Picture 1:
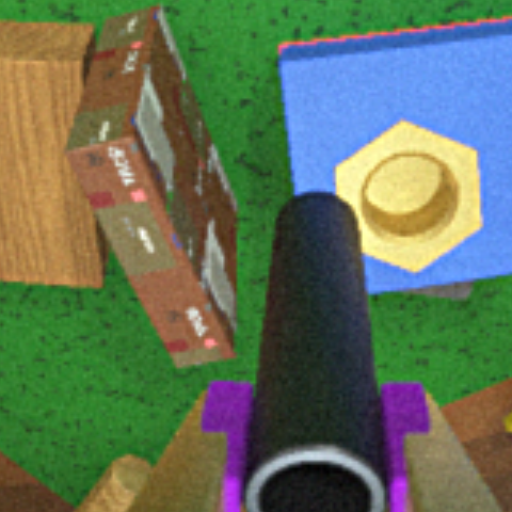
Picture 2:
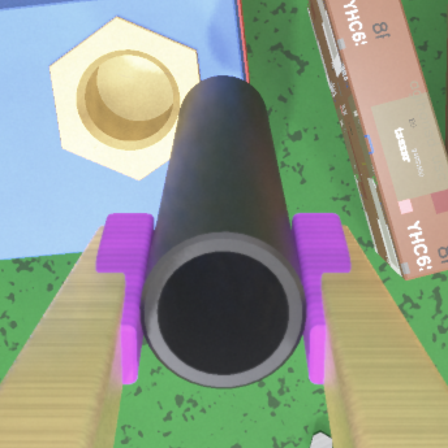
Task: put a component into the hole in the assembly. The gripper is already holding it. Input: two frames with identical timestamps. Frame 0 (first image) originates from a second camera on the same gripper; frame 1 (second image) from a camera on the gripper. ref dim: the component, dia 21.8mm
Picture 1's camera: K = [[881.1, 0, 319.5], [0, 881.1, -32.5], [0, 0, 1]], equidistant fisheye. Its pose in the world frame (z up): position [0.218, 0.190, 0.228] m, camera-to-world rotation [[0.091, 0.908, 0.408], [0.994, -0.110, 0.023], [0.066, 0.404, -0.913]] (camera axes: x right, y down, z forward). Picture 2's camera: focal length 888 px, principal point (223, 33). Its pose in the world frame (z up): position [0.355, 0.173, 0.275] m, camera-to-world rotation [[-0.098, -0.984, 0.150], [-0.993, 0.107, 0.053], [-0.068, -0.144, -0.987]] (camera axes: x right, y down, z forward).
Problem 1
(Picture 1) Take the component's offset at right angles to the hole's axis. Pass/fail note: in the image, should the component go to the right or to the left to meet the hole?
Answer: To the right
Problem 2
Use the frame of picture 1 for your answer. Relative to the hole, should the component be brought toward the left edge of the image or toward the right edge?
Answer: It should be brought toward the right edge.
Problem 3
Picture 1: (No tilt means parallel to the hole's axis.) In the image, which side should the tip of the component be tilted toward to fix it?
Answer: Left
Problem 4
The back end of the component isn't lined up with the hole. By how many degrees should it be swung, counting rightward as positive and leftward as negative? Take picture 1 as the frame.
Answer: +2°
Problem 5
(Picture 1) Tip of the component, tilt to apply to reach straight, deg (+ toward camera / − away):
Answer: -2°
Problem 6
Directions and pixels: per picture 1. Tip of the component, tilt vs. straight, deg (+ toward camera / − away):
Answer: 2°
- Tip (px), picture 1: (317, 229)
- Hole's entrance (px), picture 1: (409, 199)
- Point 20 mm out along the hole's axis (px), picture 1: (419, 225)
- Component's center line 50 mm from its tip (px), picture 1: (316, 328)
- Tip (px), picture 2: (223, 118)
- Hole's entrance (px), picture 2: (128, 100)
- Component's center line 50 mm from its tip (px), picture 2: (223, 183)
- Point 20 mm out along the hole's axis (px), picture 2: (116, 122)
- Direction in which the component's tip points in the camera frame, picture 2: [0.00, -0.15, 0.99]
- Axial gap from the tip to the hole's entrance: 20 mm
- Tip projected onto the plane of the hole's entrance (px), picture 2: (225, 97)
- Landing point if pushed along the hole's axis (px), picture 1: (315, 203)
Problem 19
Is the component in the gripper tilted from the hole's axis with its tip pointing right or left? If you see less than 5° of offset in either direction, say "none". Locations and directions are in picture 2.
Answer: none
